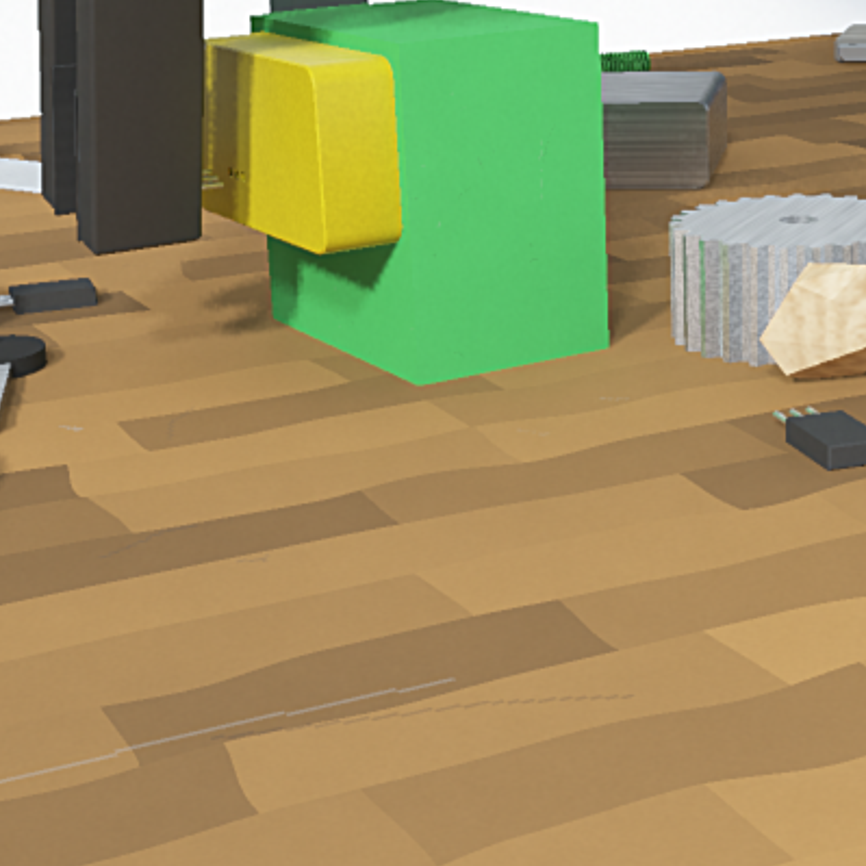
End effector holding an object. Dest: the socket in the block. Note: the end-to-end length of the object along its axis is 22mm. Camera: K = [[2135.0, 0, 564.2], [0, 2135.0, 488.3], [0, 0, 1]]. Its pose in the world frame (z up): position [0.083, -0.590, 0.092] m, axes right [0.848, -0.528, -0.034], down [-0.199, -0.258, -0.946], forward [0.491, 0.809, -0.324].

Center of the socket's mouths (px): [236, 174]
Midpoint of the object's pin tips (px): [216, 178]
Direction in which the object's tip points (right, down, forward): [0.87, -0.19, 0.45]
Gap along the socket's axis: 3.5 mm
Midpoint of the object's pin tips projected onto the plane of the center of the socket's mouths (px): [236, 175]
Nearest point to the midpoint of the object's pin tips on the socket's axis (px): [216, 177]
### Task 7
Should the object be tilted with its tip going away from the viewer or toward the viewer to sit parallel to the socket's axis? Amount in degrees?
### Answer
3 degrees away
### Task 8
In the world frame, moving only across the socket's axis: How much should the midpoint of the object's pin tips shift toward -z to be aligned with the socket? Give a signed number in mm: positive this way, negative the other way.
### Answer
-0.1
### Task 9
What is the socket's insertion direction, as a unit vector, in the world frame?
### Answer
[1.00, 0.00, 0.00]
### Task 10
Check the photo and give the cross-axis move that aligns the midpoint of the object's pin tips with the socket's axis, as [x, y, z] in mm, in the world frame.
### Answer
[0.0, 0.0, 0.1]
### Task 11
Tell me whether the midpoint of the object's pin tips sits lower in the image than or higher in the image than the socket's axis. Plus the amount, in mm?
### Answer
0.1 mm lower
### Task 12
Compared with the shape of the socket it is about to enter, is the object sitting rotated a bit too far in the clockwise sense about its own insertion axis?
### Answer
Yes
